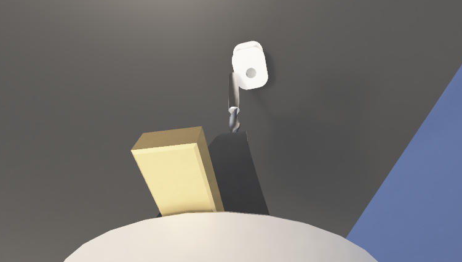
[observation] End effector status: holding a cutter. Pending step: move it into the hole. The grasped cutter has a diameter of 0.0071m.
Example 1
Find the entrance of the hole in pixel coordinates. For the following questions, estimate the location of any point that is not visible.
[251, 73]
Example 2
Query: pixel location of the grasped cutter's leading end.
[233, 76]
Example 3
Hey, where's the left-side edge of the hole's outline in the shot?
[245, 73]
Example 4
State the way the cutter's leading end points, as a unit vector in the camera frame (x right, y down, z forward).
[-0.05, -0.73, 0.68]
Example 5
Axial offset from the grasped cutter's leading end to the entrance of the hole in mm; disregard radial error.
Can't tell exactly from this far: probably 0 to 5 mm. A closer look would settle it.
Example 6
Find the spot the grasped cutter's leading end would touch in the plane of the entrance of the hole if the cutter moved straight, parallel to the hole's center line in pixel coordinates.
[233, 75]
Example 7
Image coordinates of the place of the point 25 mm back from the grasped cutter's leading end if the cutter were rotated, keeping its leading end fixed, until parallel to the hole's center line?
[231, 87]
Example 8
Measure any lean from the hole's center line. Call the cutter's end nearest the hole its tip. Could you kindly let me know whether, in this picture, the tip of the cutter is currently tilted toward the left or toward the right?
The tip is tilted toward the left.
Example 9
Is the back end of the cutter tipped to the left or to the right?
right
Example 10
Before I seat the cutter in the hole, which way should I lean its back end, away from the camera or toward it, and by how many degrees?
Toward the camera, by 15 degrees.
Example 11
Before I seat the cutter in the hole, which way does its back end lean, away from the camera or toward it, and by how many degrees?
Away from the camera, by 15 degrees.
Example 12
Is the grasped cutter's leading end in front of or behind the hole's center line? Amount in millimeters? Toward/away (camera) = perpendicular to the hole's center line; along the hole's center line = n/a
1.9 mm behind
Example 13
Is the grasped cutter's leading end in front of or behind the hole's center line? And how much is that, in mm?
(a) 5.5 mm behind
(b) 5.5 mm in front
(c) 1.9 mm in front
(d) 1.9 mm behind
d
